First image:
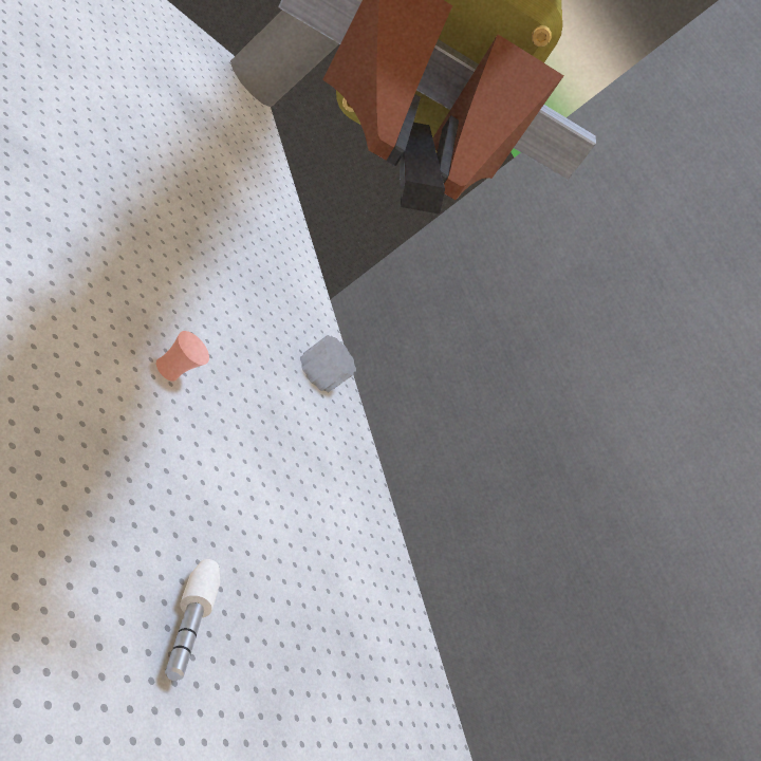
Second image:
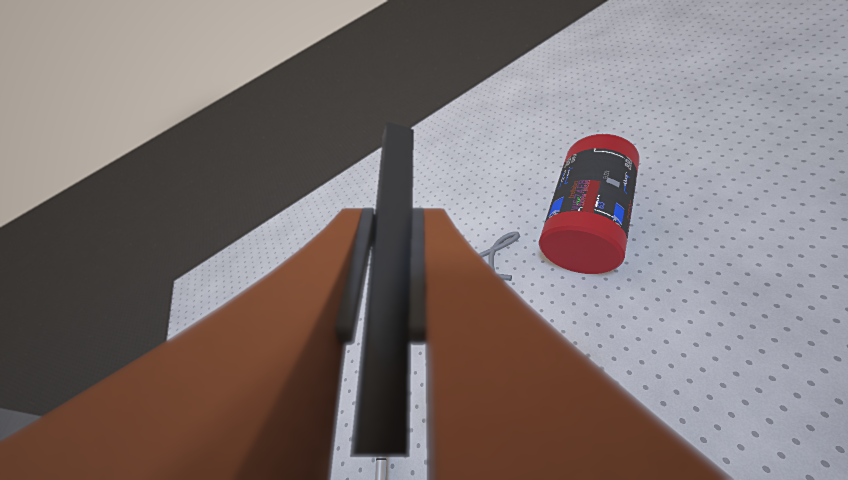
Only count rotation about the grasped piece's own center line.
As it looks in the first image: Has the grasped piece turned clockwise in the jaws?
No
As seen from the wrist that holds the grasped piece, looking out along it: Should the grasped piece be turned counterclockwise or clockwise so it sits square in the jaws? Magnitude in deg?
19 degrees counterclockwise
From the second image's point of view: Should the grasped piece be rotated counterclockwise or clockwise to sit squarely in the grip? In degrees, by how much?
19 degrees counterclockwise
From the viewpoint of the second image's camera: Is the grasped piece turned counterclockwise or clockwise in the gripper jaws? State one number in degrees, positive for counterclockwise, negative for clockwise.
-19
